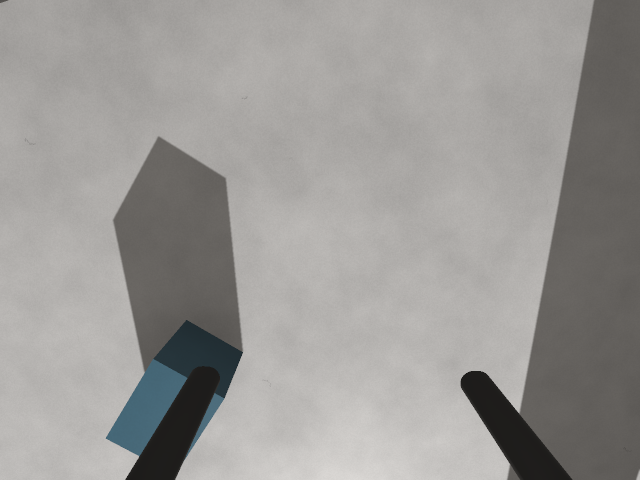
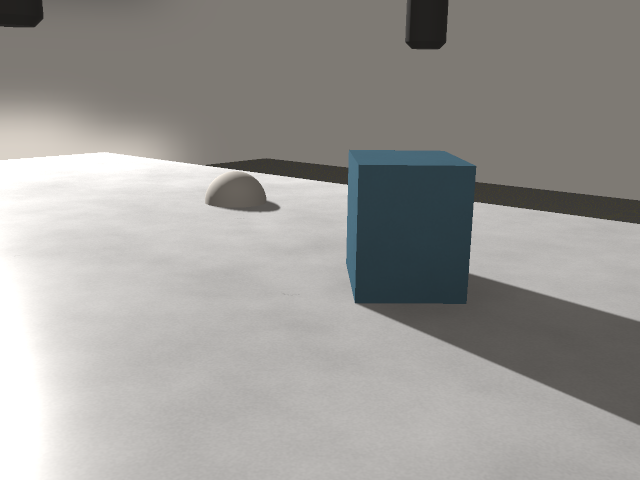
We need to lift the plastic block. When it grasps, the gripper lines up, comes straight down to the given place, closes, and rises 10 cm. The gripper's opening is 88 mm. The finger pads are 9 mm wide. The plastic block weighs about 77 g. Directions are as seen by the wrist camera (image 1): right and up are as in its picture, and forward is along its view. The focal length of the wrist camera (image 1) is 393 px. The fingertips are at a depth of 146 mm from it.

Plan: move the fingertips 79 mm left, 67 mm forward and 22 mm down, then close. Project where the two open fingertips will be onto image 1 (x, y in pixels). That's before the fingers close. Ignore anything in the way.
(106, 373) and (269, 376)

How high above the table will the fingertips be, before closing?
19 mm

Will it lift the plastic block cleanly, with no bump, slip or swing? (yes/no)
yes

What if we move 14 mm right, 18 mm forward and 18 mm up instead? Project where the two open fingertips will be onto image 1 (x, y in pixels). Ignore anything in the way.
(266, 317) and (477, 320)

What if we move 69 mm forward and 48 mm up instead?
(253, 243) and (414, 246)

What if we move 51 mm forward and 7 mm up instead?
(246, 327) and (422, 330)

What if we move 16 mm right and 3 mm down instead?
(264, 385) and (501, 389)
